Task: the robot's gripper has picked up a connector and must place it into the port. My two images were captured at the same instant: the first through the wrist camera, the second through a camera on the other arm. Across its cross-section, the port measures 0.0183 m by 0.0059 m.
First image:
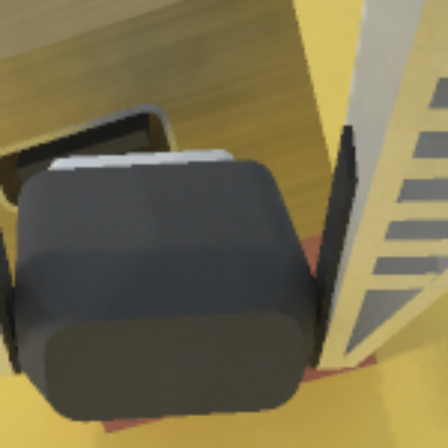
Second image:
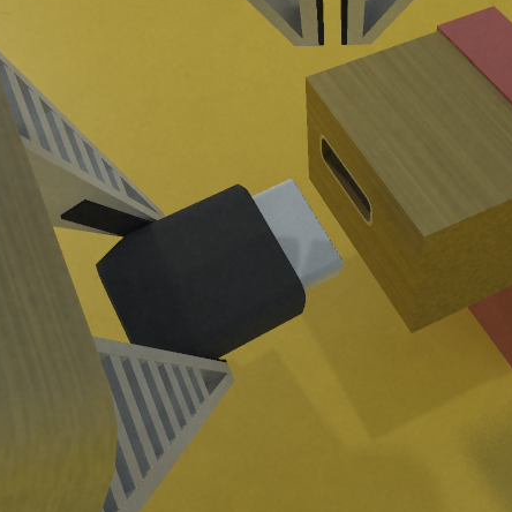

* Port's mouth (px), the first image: [81, 160]
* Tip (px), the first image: [142, 180]
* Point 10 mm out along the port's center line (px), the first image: [77, 201]
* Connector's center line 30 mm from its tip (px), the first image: [168, 334]
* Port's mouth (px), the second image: [345, 179]
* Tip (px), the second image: [315, 224]
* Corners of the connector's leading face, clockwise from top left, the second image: [291, 175], [345, 263], [340, 275], [288, 189]
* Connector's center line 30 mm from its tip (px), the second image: [151, 306]
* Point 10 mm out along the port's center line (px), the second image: [294, 199]
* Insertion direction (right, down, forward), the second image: [0.89, -0.33, 0.31]
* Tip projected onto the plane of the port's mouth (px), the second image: [363, 205]
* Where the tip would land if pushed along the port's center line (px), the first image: [142, 143]
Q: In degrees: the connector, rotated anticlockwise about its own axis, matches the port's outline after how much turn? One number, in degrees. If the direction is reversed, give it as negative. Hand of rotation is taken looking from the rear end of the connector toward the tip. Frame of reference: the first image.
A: +16.1
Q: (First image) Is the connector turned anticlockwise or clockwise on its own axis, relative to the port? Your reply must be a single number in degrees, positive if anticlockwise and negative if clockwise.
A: -16.1
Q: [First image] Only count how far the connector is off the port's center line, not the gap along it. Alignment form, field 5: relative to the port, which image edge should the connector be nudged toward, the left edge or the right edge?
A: Left edge
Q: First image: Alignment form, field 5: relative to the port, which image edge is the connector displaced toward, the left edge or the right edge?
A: Right edge
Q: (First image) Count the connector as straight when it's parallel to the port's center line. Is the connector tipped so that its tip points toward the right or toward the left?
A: Its tip points toward the left.
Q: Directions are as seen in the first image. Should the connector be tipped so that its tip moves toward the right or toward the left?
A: Its tip should move toward the right.
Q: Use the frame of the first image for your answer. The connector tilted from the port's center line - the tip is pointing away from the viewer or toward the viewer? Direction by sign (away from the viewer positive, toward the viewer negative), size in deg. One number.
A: +1.5
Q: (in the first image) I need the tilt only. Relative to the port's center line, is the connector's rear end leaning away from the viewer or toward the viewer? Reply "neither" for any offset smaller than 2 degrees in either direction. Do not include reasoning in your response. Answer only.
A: neither
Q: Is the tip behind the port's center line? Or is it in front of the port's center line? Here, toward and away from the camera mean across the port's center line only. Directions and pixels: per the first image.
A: In front
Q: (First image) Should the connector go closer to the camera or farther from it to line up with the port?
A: Farther
